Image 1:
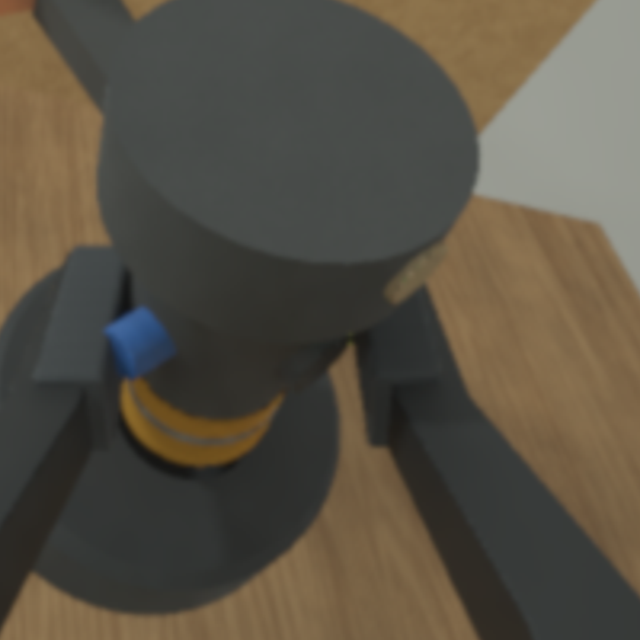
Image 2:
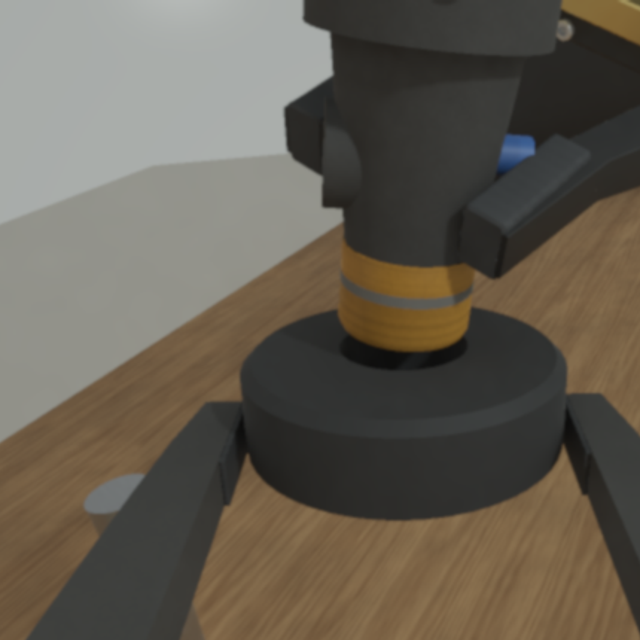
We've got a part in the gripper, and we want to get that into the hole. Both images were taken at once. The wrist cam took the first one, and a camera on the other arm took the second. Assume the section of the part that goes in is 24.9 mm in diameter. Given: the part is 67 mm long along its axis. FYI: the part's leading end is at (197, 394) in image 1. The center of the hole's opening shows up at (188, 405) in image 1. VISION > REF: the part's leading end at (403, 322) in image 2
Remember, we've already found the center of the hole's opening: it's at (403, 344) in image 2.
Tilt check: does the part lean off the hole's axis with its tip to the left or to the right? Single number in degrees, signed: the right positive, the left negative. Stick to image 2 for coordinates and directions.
-6

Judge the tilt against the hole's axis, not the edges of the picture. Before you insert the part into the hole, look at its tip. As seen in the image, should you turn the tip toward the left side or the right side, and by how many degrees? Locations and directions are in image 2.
The right side, 6 degrees

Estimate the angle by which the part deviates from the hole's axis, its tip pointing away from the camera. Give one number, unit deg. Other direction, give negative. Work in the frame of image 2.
6

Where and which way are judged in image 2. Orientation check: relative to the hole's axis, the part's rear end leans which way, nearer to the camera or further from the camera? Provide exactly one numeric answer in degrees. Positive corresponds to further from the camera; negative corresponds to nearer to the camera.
-6

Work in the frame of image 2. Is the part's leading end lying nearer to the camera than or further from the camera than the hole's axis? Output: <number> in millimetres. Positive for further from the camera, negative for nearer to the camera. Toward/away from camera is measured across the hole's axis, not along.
0

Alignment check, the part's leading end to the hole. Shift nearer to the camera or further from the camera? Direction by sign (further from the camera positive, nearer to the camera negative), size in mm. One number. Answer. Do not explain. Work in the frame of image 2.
0
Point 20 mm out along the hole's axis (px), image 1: (227, 350)
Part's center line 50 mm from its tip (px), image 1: (264, 206)
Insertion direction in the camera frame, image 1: [-0.37, 0.58, 0.73]
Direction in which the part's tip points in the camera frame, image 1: [-0.23, 0.62, 0.75]
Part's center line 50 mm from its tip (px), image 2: (428, 47)
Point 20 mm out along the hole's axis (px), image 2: (401, 244)
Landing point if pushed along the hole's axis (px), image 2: (403, 344)
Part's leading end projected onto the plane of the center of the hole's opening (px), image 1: (188, 406)
